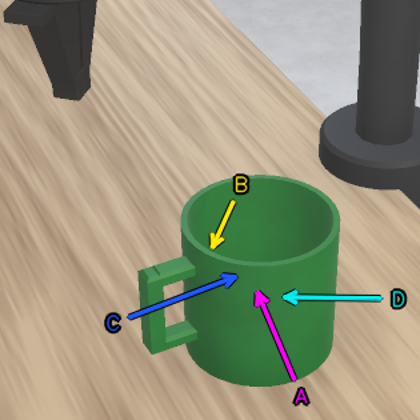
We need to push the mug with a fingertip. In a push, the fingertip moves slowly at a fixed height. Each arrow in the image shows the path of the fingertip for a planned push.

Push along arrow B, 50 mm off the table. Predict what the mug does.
It slides, and turns counterclockwise by about 25° (seen from above).
